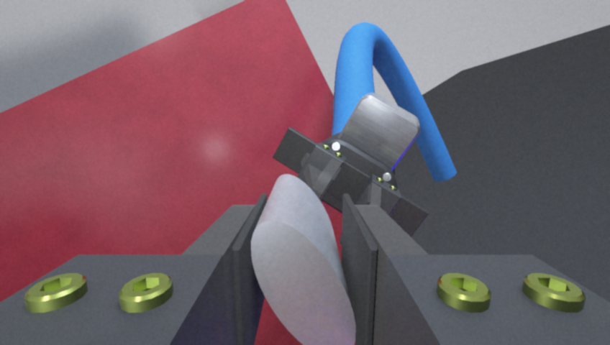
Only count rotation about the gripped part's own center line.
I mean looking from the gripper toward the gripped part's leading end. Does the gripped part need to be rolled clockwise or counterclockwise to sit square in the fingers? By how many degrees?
clockwise, 29°
